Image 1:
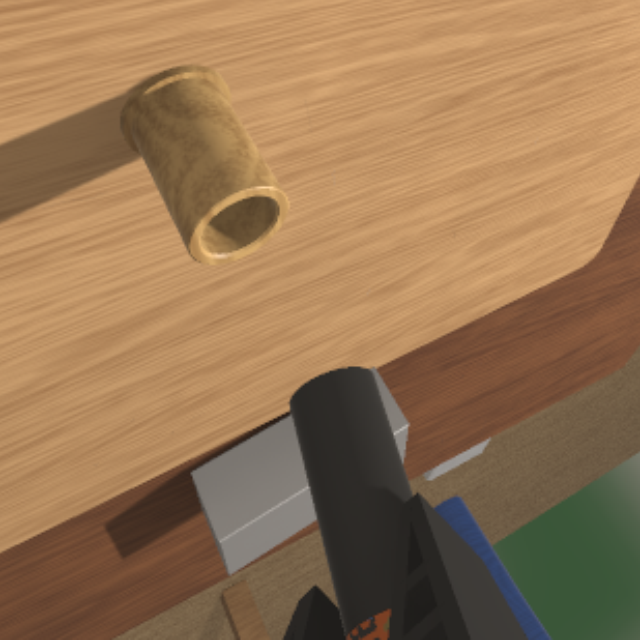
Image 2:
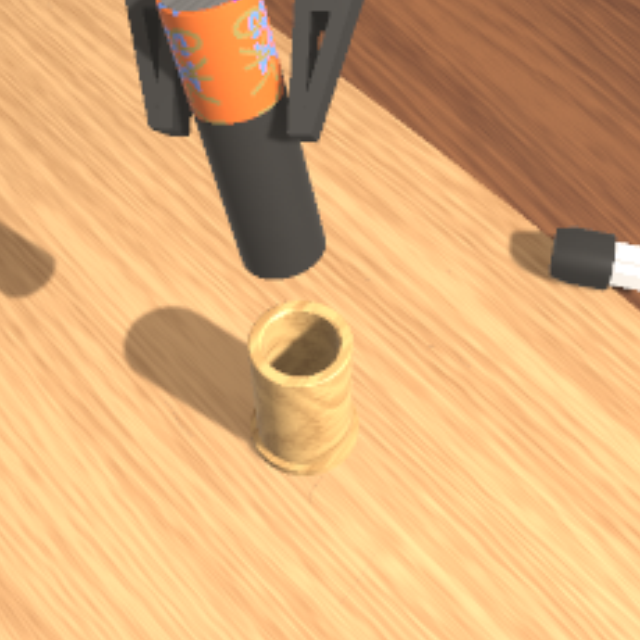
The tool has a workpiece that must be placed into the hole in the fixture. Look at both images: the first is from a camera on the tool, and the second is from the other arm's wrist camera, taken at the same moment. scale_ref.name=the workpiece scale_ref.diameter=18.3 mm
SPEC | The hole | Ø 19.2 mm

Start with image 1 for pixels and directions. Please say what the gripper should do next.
Tilt the workpiece's rear end 13 degrees right and 2 degrees farther from the camera, pivoting on its tip. Move the workpiece 5.3 mm closer to the camera. Then guide it straight in.
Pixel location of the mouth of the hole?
(240, 227)
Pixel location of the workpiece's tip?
(331, 389)
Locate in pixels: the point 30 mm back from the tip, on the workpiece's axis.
(377, 549)
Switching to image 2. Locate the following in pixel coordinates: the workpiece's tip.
(283, 250)
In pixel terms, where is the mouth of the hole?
(300, 341)
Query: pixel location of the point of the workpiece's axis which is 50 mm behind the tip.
(225, 54)
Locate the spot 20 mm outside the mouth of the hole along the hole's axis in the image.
(297, 292)
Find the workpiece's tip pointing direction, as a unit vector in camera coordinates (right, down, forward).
[0.19, 0.63, 0.75]
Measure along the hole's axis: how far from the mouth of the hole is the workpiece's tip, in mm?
41.7 mm
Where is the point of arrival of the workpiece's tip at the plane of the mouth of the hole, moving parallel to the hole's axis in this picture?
(291, 358)
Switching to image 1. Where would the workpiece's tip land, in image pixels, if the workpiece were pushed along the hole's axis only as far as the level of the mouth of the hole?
(248, 237)
